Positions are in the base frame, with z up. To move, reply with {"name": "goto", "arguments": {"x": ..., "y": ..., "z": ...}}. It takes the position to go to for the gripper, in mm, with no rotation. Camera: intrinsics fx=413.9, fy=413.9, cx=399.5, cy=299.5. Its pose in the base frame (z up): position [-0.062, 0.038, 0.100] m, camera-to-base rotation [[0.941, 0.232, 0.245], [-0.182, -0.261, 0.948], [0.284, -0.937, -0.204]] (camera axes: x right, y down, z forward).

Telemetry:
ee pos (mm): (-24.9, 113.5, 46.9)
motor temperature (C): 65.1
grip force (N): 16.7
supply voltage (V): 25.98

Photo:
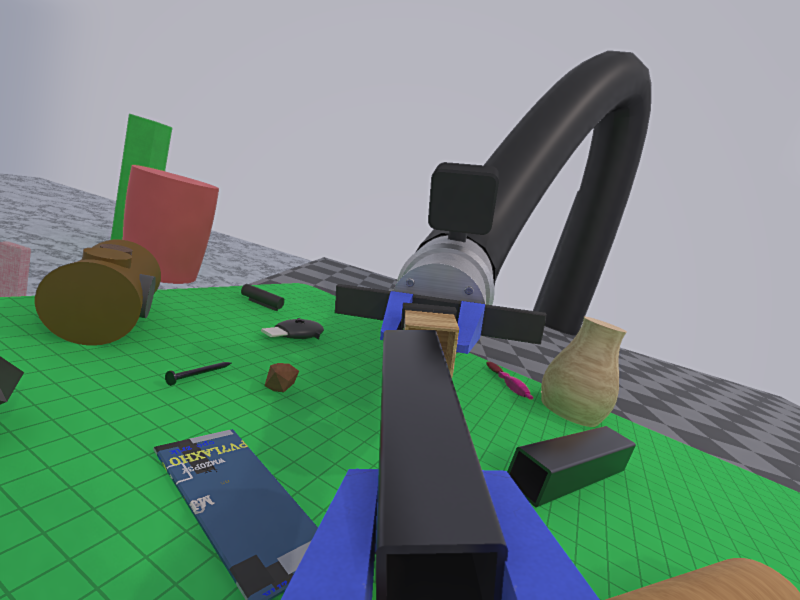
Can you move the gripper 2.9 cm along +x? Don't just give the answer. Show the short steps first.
Now at (-24.9, 113.5, 46.9)
Move by (29.0, 0.0, 0.0)
x: -24.9 + 29.0 = 4.1
y: 113.5 + 0.0 = 113.5
z: 46.9 + 0.0 = 46.9
Final answer: {"name": "goto", "arguments": {"x": 4.1, "y": 113.5, "z": 46.9}}

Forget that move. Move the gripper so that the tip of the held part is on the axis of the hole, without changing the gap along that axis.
{"name": "goto", "arguments": {"x": -14.3, "y": 111.7, "z": 41.8}}

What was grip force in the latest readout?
16.7 N
